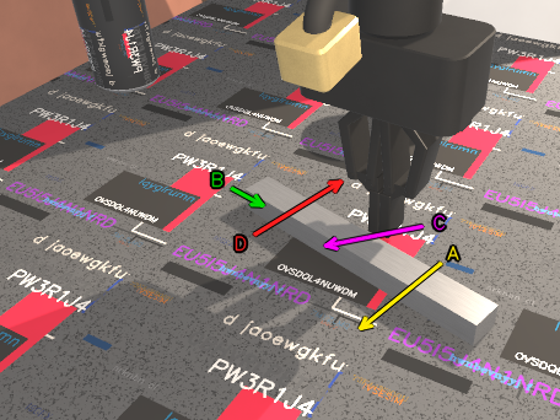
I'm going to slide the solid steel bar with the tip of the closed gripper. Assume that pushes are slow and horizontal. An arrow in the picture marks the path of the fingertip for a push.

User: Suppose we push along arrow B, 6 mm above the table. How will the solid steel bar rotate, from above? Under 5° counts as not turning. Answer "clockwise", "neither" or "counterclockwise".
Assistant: neither
